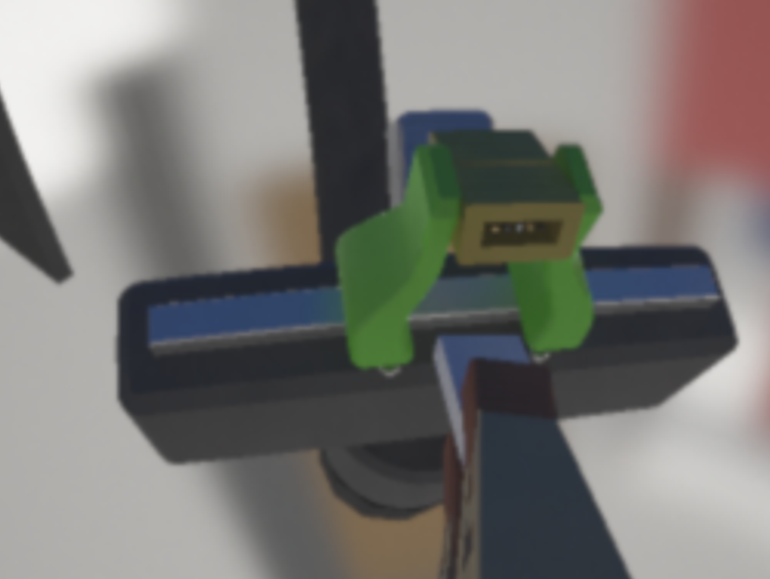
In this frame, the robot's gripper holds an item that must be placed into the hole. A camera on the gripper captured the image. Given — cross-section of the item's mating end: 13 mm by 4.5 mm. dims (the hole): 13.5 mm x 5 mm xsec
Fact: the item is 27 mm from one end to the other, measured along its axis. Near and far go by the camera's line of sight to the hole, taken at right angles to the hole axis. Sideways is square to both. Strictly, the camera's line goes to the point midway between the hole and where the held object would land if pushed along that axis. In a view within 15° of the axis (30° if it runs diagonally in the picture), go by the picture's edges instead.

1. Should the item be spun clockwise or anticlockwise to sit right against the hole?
anticlockwise
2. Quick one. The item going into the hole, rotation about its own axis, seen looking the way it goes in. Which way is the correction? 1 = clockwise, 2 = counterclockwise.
2
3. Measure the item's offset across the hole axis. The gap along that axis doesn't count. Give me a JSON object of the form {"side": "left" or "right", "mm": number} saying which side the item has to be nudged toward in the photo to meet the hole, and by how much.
{"side": "right", "mm": 14}
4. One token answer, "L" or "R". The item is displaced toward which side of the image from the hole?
L
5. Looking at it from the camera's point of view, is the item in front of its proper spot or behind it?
behind
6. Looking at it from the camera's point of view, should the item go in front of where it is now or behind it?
front
